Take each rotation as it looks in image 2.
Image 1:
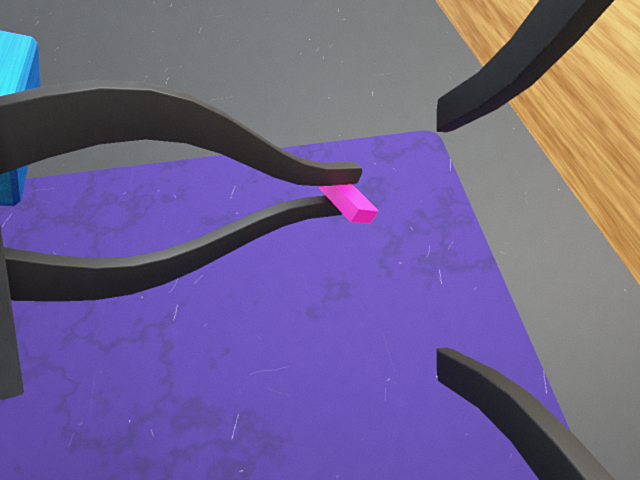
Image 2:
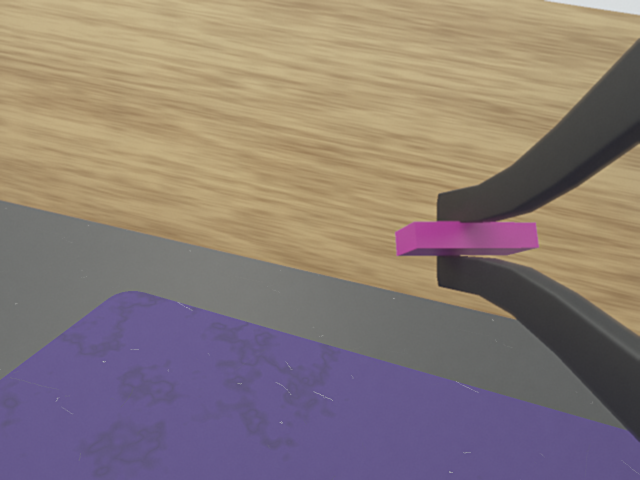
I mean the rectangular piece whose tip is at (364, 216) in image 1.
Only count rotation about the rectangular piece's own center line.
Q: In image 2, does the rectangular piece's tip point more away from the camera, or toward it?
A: Away
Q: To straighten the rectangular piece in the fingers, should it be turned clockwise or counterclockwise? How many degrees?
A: Clockwise, 11°
